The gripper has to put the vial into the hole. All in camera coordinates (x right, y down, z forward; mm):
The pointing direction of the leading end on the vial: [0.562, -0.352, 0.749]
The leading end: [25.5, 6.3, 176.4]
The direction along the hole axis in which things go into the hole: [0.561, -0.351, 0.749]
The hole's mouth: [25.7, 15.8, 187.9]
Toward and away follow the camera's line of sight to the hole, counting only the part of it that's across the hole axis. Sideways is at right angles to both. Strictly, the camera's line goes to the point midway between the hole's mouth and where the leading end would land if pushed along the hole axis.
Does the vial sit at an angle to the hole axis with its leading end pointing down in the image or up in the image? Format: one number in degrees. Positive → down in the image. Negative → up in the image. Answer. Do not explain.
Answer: 0
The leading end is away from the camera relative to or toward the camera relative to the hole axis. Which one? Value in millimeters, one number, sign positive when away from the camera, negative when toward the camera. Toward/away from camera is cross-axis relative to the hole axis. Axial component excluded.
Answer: -12.8
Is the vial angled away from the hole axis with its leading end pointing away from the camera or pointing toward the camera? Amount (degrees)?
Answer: 0°
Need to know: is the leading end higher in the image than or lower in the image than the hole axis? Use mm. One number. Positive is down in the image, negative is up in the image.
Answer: -5.6
